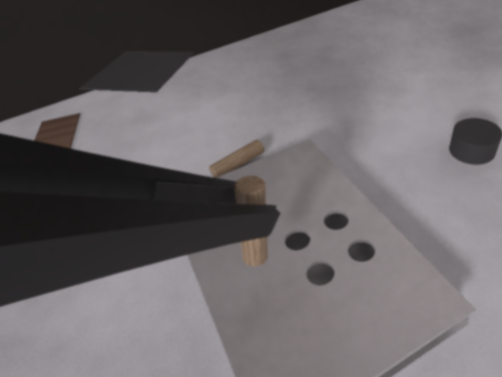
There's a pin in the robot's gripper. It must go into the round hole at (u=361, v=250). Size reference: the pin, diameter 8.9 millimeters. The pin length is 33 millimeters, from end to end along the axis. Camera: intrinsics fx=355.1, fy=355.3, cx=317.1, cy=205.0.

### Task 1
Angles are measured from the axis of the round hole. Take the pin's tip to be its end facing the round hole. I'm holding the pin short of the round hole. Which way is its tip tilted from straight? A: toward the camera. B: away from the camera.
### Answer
A

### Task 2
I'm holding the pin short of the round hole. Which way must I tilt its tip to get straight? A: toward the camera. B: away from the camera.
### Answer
B

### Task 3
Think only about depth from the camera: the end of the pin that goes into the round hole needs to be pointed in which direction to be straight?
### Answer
Away from the camera

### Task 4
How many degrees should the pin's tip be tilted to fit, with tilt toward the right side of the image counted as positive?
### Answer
9.6°

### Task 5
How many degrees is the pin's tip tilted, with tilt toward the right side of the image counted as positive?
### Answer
-9.6°

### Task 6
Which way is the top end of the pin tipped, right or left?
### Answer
It's tipped right.

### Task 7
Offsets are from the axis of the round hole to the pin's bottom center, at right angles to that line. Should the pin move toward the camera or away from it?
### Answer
away

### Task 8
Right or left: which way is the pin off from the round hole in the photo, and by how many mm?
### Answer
Left, 40 mm
